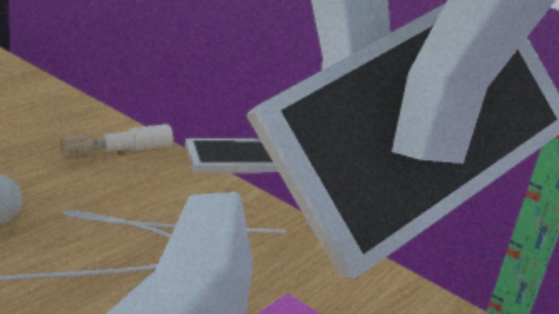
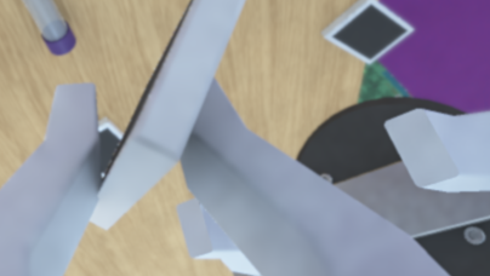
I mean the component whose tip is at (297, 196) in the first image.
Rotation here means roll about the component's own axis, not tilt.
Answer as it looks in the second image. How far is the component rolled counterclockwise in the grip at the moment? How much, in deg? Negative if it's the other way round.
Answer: -29.0
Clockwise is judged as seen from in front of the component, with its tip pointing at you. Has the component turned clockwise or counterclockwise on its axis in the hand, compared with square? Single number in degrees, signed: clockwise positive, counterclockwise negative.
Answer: -29.0
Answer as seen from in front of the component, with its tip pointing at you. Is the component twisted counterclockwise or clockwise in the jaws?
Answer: Counterclockwise
